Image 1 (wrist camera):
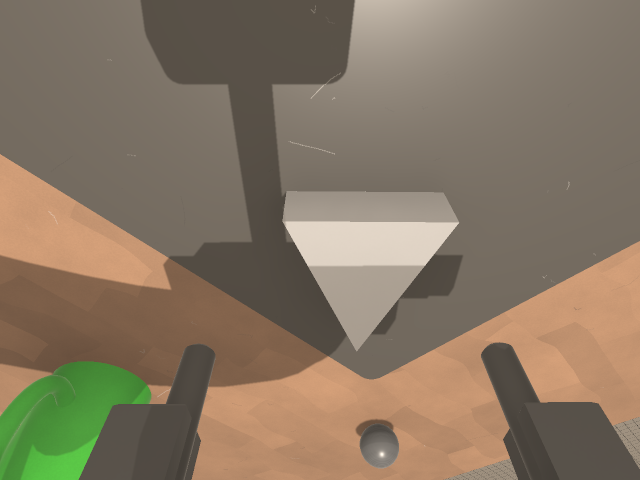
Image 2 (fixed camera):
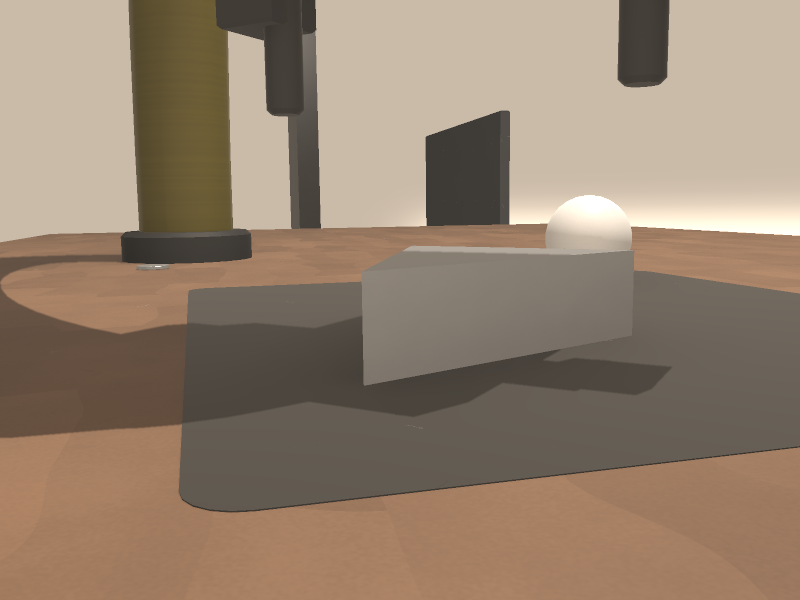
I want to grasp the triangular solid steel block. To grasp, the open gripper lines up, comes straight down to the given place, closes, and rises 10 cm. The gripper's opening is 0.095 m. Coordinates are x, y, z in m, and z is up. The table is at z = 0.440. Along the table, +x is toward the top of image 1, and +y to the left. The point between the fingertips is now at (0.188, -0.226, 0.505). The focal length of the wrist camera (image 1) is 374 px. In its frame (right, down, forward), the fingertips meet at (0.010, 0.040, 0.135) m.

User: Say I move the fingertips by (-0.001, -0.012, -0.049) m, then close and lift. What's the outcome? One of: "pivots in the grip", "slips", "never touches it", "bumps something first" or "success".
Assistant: success

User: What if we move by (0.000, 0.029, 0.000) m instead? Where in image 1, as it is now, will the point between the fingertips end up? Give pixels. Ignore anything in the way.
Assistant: (267, 350)

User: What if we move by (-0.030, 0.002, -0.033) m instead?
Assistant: (336, 331)

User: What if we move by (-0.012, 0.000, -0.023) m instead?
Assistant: (343, 323)

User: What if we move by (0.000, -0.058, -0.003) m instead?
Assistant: (505, 343)

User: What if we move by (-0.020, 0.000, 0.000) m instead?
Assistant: (345, 382)

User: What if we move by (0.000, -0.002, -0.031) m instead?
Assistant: (348, 288)

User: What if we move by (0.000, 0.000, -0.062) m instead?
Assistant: (340, 245)
